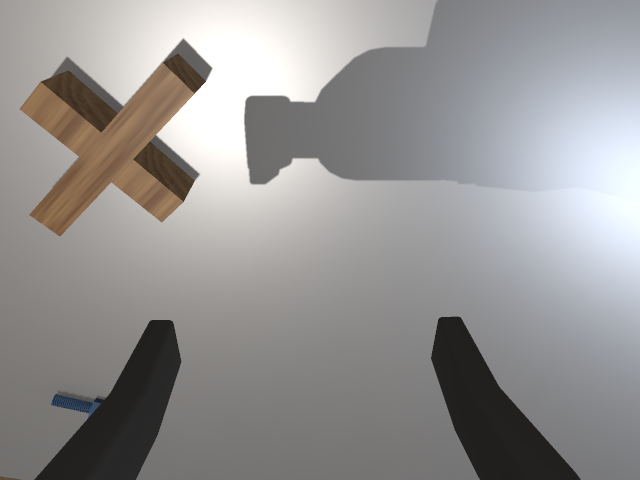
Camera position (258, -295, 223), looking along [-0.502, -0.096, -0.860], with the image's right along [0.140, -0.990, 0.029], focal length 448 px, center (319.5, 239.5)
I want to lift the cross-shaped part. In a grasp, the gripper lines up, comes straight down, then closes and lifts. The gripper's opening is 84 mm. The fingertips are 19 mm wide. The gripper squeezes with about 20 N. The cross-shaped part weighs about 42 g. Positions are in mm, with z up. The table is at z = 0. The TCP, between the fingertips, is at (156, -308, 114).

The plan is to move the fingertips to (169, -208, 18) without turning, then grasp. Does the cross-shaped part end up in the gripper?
Yes.

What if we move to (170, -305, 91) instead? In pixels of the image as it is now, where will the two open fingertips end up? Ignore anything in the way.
(183, 265) and (420, 263)

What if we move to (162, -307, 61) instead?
(205, 242) and (404, 240)

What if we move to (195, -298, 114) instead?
(139, 236) and (437, 235)

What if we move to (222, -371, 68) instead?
(387, 125) and (620, 126)
